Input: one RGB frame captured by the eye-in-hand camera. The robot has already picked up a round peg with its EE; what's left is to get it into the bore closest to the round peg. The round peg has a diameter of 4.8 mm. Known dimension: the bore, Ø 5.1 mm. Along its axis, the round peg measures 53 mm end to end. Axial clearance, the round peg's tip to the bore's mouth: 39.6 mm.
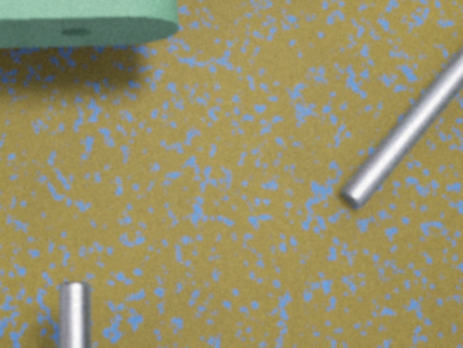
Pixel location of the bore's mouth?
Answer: [76, 32]
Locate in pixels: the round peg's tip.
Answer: [75, 283]
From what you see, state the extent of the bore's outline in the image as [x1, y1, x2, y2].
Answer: [61, 28, 91, 36]
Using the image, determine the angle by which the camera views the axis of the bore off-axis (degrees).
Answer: 75
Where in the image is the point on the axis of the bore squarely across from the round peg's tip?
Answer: [82, 282]
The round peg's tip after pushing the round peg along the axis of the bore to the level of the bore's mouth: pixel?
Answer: [69, 28]
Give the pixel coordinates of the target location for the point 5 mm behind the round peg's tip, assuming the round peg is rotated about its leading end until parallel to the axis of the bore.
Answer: [75, 318]
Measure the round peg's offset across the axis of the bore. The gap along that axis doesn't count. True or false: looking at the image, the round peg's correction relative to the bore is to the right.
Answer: True
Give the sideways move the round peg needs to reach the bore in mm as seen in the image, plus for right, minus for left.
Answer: +1.2 mm
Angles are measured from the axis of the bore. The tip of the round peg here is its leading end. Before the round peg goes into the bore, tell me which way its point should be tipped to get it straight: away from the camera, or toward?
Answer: Toward
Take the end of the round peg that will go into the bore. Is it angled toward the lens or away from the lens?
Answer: Away from the lens
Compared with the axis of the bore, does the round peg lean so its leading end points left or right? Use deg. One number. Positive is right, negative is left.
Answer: +1
